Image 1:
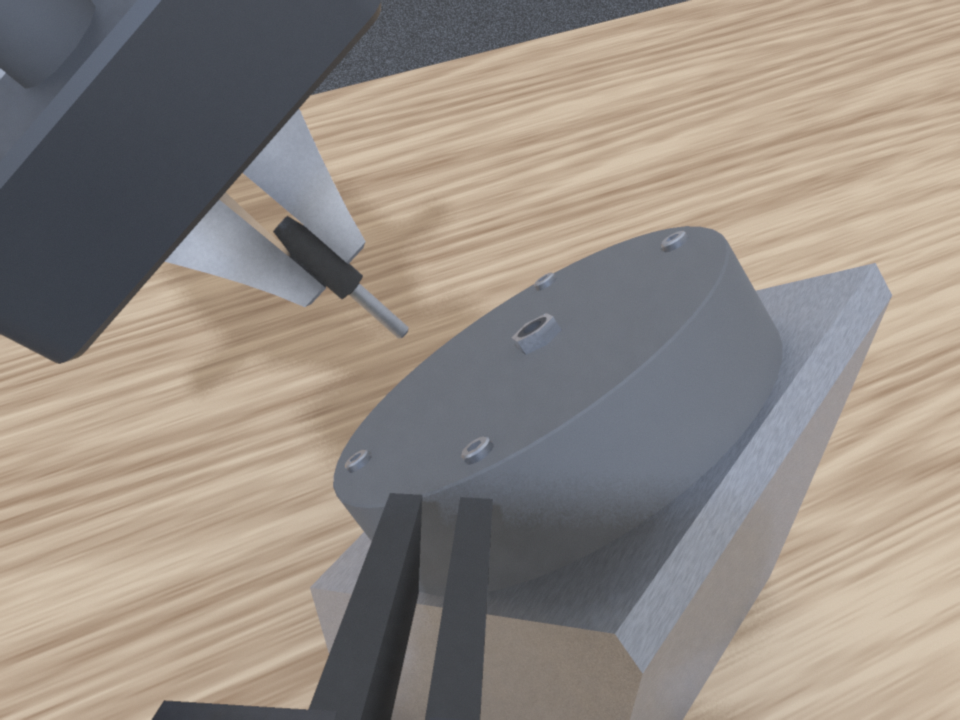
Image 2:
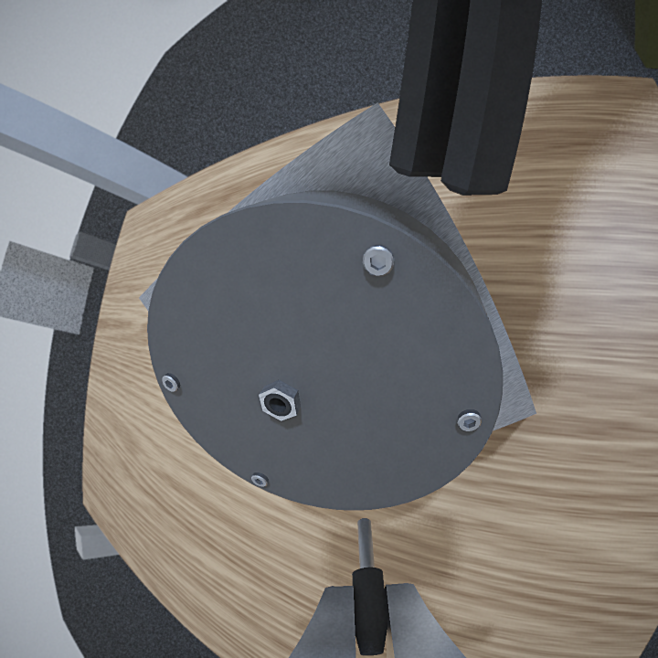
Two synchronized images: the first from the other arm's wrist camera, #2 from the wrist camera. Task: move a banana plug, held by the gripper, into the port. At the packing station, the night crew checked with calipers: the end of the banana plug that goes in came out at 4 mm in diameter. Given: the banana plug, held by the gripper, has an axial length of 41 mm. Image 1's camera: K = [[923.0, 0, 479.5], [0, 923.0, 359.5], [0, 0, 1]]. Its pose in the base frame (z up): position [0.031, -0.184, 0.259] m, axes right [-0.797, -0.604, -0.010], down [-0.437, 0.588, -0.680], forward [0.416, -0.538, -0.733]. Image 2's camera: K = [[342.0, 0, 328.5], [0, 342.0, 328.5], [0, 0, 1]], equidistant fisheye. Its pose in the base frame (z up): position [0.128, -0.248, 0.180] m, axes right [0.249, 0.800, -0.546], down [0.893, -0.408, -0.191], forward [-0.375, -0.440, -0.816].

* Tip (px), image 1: [404, 334]
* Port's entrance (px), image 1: [532, 327]
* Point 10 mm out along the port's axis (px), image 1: [507, 290]
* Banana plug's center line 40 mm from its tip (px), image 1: [284, 227]
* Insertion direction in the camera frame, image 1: [0.54, 0.80, 0.27]
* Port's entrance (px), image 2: [277, 405]
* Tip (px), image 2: [364, 520]
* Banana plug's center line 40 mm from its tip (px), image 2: [371, 649]
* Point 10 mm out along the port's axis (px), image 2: [262, 431]
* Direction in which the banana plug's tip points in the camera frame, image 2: [0.01, -0.42, 0.91]
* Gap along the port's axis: 7.7 mm
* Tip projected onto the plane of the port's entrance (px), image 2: [368, 500]
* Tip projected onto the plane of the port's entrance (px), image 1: [421, 358]
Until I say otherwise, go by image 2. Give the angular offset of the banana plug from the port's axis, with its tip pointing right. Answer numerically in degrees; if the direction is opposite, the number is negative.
-12.0
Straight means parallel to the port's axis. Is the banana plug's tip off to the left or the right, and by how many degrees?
The left, 12.0°
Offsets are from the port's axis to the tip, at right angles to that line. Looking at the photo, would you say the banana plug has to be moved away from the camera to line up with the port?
No
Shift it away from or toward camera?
Toward
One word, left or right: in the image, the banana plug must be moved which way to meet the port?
left
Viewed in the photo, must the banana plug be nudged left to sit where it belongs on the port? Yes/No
Yes
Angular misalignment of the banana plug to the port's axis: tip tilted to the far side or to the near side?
Far side
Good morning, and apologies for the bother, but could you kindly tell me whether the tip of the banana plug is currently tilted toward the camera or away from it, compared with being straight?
Away
